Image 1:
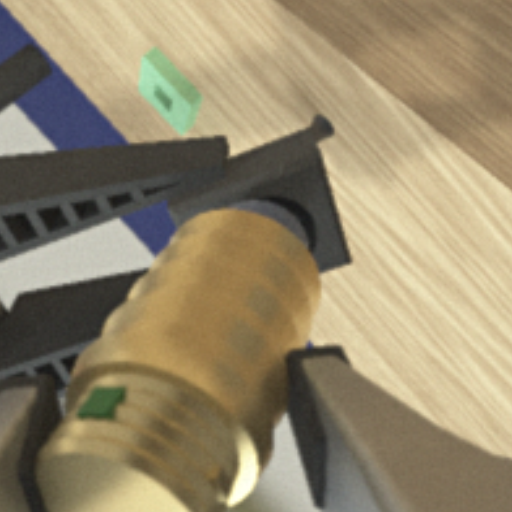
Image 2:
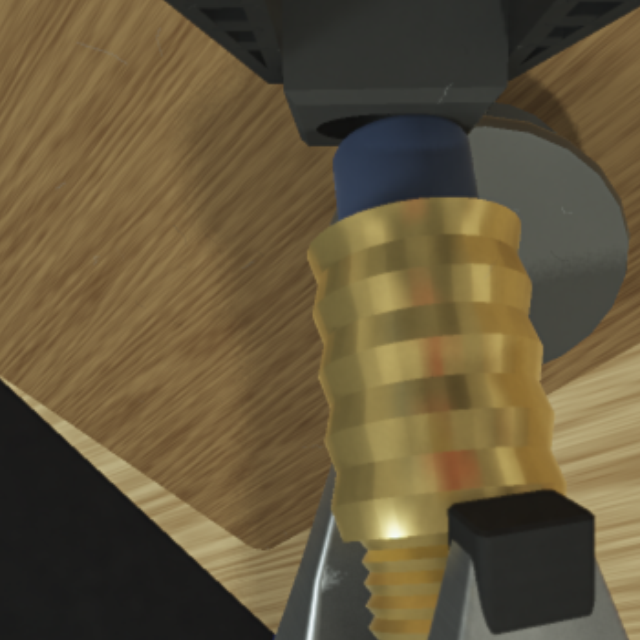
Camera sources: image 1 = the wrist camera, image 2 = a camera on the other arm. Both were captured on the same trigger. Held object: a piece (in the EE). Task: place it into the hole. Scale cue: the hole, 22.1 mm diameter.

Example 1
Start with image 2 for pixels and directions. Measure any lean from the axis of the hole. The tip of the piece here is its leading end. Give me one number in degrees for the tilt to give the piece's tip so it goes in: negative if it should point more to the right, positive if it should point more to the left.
-7°

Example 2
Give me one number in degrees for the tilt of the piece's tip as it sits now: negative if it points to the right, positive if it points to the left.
+7°

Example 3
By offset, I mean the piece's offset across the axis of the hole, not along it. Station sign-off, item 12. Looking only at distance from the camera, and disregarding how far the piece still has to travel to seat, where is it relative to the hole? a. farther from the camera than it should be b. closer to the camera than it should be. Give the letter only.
b

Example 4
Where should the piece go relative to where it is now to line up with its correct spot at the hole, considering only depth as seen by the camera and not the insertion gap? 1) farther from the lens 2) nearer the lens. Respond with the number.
1

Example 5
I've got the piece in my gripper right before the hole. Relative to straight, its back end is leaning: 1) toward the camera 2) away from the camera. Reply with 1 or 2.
1

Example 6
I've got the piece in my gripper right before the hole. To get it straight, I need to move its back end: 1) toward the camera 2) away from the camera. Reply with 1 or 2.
2

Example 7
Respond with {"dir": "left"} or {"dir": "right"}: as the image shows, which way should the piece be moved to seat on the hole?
{"dir": "left"}

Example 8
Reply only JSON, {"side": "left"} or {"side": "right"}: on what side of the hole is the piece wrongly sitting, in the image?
{"side": "right"}

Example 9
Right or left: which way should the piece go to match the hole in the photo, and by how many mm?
Left, 2.4 mm
